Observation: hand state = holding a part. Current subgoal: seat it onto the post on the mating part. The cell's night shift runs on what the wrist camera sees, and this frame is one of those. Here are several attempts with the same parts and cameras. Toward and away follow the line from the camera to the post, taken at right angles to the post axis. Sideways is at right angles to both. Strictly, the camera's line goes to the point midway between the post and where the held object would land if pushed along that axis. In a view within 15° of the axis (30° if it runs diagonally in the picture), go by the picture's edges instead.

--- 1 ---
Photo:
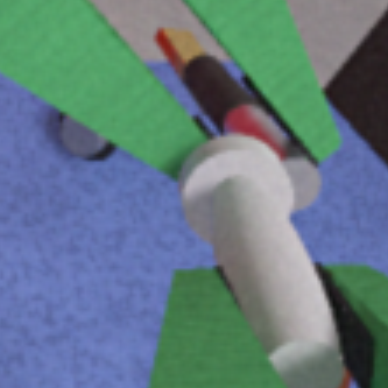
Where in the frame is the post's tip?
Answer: (292, 185)

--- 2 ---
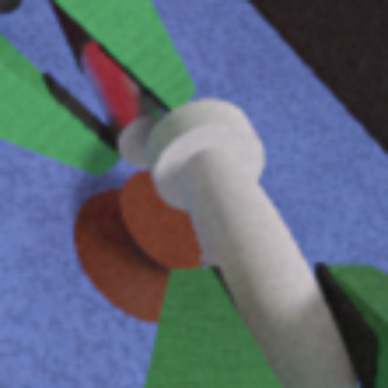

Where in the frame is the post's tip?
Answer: (147, 142)

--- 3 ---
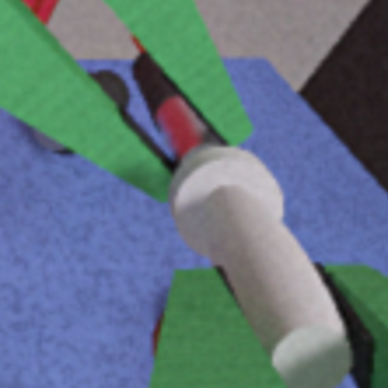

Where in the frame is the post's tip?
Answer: (205, 168)

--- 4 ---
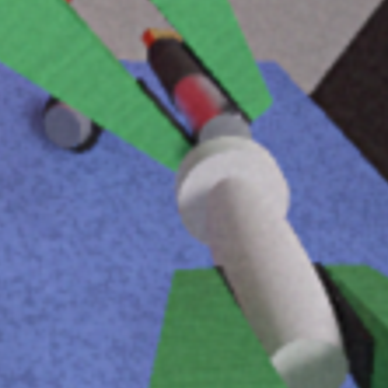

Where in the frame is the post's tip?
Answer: (225, 139)
